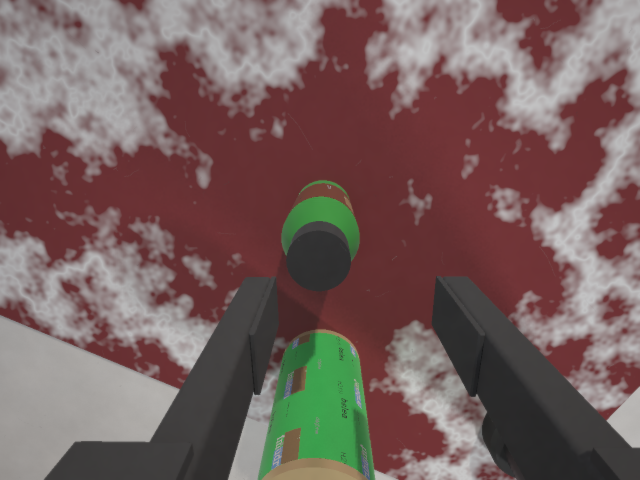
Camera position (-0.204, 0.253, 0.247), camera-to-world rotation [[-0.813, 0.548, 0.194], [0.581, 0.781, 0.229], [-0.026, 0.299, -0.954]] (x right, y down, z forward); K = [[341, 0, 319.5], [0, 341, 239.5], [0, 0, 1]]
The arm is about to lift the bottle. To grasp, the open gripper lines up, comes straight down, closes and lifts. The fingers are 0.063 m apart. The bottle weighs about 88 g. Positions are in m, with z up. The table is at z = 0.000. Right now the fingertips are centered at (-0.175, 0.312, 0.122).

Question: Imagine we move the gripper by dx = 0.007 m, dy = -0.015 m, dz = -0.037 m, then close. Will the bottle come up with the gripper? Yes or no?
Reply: Yes

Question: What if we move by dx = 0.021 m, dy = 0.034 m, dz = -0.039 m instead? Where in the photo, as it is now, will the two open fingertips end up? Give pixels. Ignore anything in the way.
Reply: (295, 332) and (410, 332)

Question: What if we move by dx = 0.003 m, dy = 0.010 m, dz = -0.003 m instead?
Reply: (287, 319) and (436, 319)

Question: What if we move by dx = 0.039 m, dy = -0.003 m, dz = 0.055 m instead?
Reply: (131, 459) and (361, 462)
